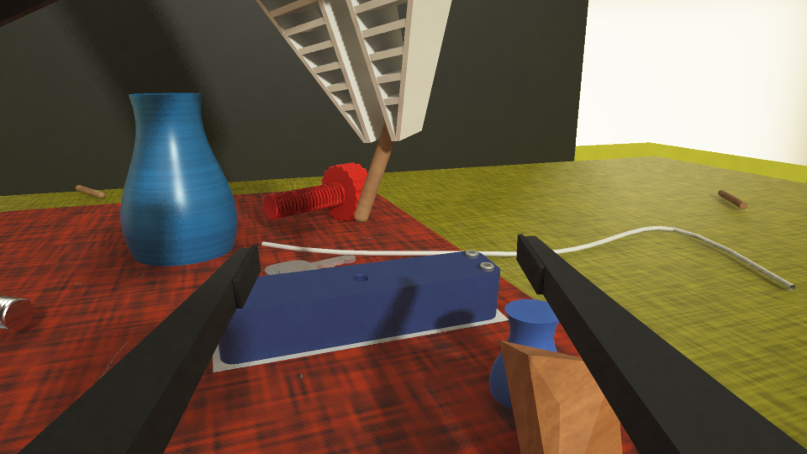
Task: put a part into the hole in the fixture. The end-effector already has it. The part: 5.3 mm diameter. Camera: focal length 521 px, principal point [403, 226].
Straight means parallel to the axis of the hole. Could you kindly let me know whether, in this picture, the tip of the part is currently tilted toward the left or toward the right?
The tip is tilted toward the left.
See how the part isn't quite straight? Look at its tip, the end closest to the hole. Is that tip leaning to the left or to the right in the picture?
Left
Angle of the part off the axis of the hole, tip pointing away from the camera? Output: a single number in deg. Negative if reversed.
2
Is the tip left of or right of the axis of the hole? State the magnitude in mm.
left, 0.6 mm
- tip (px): [359, 221]
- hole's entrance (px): [360, 277]
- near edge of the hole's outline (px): [360, 280]
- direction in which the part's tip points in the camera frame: [-0.33, 0.88, 0.34]
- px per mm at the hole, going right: 2.6
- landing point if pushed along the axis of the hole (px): [359, 278]
